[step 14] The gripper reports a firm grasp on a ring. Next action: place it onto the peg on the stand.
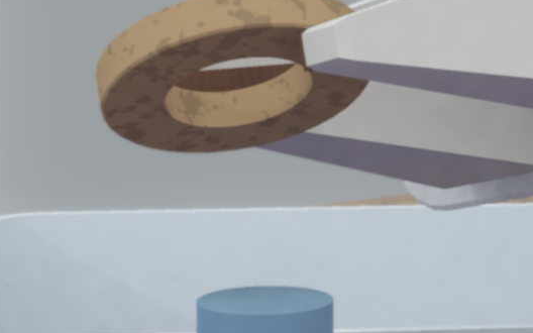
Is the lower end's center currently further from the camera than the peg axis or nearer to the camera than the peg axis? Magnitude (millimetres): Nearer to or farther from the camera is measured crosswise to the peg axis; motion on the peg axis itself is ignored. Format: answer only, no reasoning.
nearer, 0.4 mm
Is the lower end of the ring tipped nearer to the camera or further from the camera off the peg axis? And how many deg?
nearer, 32°
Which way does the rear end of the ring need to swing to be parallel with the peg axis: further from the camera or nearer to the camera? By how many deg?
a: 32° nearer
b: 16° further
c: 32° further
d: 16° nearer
a
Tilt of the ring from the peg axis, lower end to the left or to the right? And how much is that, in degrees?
right, 9°
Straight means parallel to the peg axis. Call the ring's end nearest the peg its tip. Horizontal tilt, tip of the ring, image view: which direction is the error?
Right
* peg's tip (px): (265, 299)
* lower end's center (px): (239, 93)
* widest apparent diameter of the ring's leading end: 274 px
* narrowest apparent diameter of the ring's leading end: 120 px
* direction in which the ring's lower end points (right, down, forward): [0.21, 0.87, -0.45]
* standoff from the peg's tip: 25.1 mm
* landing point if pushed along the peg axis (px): (240, 301)
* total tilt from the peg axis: 33°
